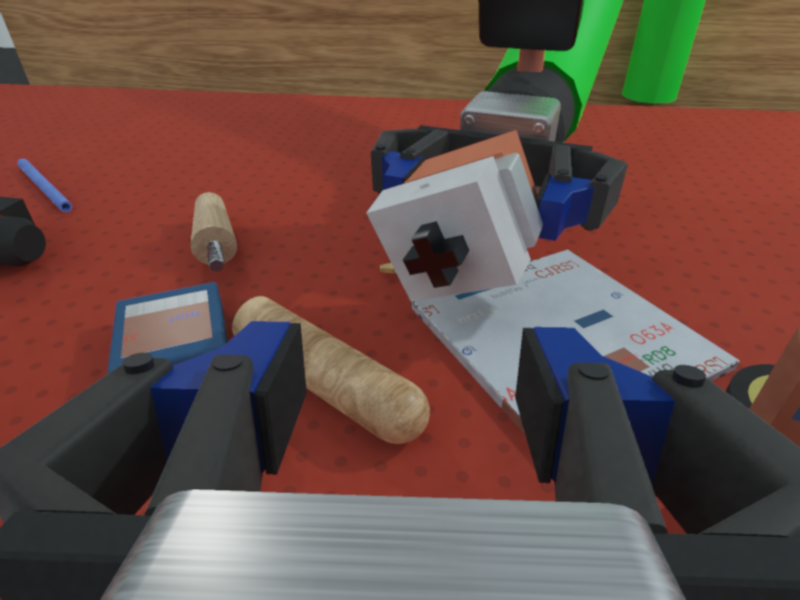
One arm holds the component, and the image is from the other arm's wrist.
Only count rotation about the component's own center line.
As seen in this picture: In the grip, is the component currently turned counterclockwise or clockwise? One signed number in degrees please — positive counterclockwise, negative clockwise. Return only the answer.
25
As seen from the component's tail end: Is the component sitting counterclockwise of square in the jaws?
No
